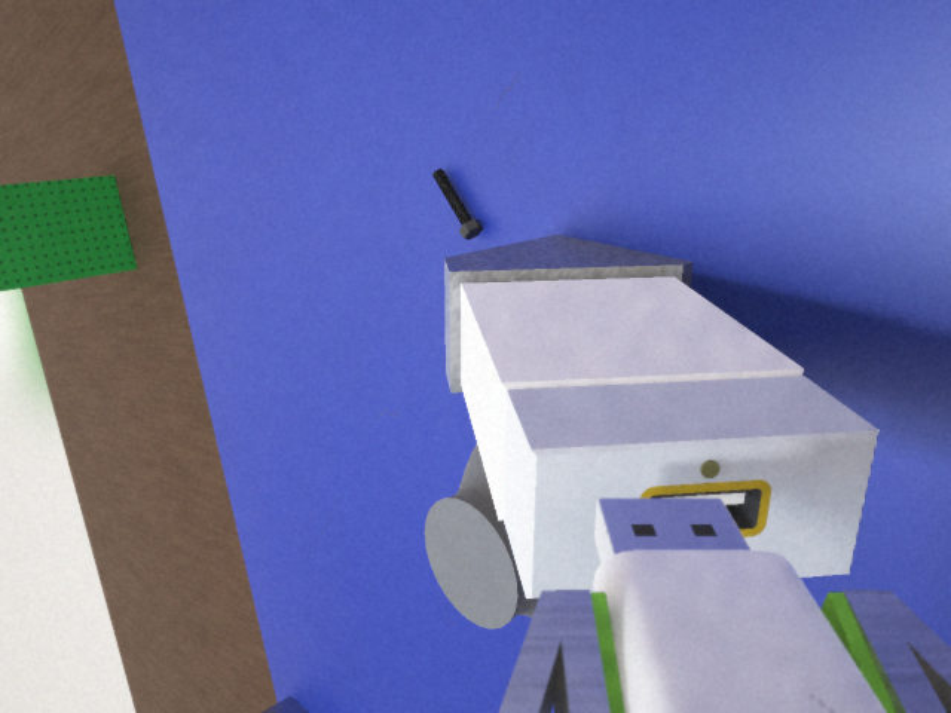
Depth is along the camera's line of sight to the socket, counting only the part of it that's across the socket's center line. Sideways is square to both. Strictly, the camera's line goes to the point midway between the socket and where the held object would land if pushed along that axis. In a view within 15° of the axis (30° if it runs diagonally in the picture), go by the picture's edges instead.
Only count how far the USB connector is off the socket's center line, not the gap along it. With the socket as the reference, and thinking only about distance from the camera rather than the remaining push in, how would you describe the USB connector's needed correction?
Further from the camera

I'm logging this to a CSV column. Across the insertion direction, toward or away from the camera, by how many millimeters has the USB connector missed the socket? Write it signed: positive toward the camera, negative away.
8

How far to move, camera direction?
8 mm away from the camera.

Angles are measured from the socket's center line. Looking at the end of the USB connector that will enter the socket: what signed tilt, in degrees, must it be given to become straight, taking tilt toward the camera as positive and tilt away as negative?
4°

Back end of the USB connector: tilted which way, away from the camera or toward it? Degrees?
Toward the camera, 4°

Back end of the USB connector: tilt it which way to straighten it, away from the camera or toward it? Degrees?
Away from the camera, 4°

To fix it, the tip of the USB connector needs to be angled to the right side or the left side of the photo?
It needs to be angled to the left side.

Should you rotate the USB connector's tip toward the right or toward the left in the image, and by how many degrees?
Toward the left, 5°

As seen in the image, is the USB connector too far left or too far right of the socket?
Too far left

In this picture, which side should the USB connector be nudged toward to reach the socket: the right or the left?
It should be nudged toward the right.
